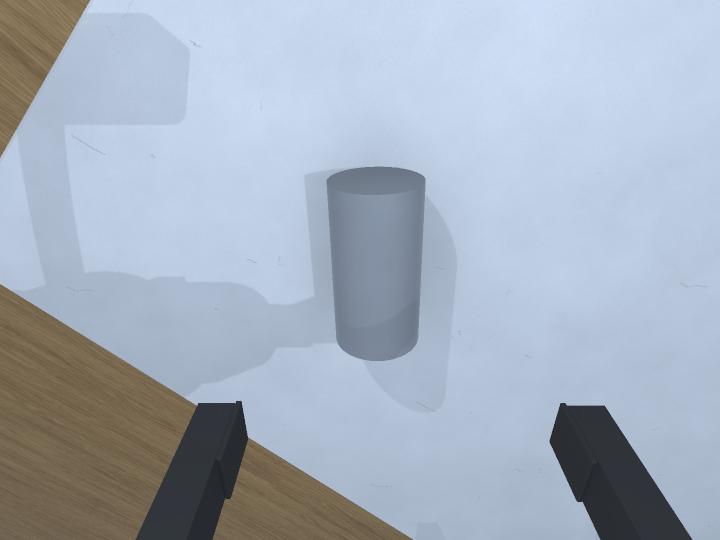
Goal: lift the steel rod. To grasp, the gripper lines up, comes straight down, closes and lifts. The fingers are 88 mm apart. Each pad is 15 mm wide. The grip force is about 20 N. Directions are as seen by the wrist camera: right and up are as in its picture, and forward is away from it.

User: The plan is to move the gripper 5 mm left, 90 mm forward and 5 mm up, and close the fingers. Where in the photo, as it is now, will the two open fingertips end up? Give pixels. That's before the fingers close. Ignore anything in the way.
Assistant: [284, 345] and [462, 346]

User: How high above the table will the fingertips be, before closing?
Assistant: 26 mm

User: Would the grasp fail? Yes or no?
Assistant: Yes

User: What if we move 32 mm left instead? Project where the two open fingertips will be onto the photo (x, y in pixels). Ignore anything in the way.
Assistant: [134, 420] and [443, 422]

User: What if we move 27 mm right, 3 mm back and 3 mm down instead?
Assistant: [337, 434] and [655, 436]

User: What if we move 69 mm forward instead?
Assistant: [286, 365] and [484, 366]

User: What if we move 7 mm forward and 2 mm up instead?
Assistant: [251, 404] and [544, 406]

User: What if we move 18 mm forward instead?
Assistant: [259, 401] and [529, 403]

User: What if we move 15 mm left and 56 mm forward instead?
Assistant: [244, 373] and [456, 374]

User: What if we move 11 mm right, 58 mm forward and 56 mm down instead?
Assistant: [308, 504] and [518, 506]

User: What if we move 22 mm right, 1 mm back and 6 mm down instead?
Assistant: [320, 442] and [633, 444]
